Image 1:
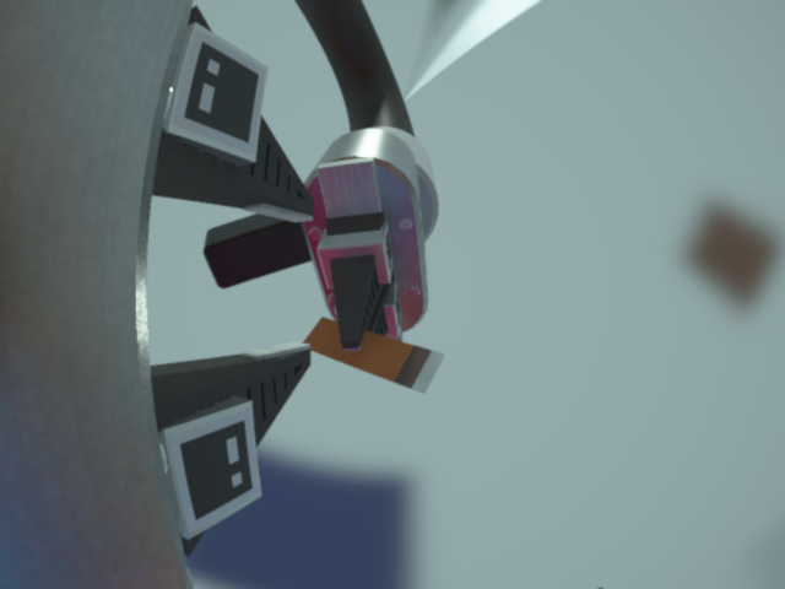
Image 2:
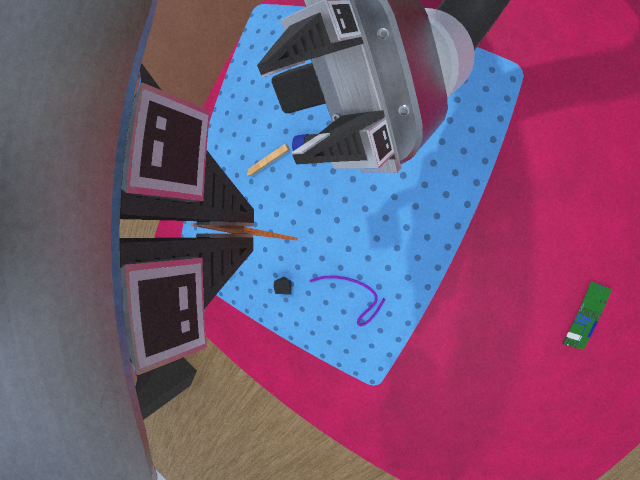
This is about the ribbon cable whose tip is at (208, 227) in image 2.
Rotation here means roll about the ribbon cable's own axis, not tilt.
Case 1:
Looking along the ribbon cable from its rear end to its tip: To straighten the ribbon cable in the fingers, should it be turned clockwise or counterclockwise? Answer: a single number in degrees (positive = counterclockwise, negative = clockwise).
10
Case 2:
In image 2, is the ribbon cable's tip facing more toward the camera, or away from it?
away
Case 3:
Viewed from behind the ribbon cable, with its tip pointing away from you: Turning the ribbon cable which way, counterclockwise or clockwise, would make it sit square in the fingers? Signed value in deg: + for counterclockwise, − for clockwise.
10
